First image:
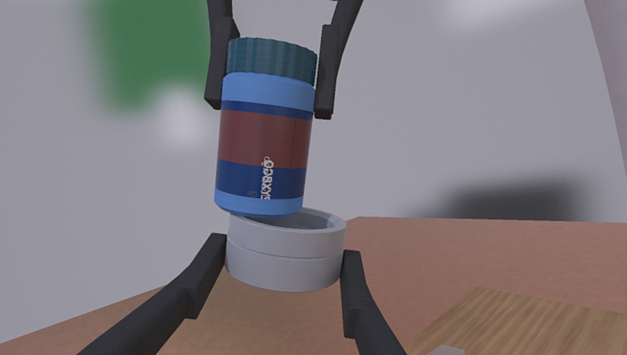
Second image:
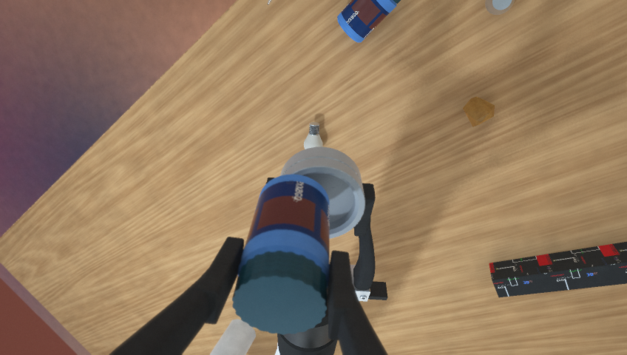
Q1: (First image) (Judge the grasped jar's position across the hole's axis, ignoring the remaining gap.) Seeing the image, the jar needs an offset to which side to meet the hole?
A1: The right
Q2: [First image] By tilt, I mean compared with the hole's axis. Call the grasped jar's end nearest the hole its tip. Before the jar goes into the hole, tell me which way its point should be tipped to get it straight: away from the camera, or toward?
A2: Toward
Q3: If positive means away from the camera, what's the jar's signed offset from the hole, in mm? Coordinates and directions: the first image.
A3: +4 mm
